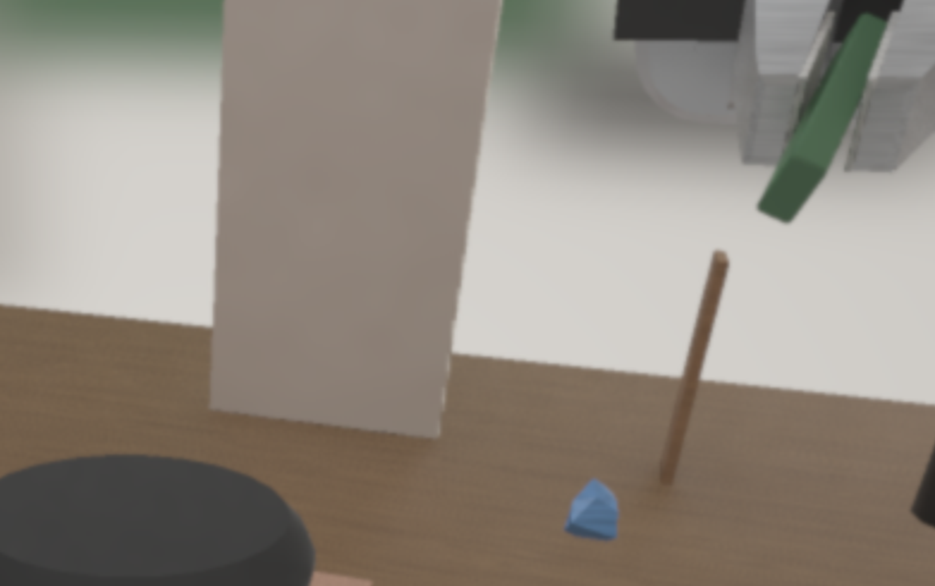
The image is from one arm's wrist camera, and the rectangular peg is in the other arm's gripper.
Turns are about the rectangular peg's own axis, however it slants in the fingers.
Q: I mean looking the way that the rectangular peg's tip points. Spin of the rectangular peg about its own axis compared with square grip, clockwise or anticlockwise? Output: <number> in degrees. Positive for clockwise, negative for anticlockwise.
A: -22
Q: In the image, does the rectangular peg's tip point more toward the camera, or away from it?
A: Toward
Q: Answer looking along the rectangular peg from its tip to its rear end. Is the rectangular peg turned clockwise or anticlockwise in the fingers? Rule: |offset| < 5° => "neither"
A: Clockwise
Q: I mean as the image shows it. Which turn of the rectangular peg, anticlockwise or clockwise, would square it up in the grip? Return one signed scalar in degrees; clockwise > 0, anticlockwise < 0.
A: -22
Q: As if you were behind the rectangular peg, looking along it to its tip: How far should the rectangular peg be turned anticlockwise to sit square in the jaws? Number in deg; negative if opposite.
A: -22
